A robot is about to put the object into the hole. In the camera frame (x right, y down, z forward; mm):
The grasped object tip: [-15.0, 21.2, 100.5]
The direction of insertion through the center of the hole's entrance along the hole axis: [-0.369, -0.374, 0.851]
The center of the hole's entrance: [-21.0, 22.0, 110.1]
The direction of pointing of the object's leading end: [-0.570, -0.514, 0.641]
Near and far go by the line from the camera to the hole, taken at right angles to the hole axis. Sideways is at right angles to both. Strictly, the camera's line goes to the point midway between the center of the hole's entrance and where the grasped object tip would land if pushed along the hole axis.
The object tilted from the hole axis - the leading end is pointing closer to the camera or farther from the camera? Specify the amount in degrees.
16° closer

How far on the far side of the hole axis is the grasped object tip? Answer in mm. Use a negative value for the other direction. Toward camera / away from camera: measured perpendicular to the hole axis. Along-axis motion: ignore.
-3.9

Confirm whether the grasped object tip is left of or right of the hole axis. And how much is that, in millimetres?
3.5 mm right

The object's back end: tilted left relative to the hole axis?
No
